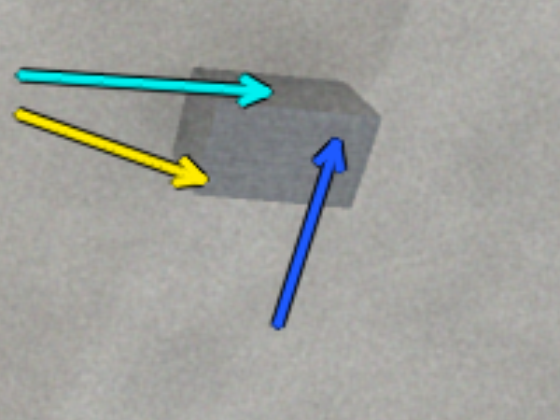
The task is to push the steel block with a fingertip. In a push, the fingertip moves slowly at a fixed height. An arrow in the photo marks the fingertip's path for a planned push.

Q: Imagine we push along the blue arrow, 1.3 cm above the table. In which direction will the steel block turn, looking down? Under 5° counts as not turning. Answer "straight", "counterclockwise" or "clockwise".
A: counterclockwise
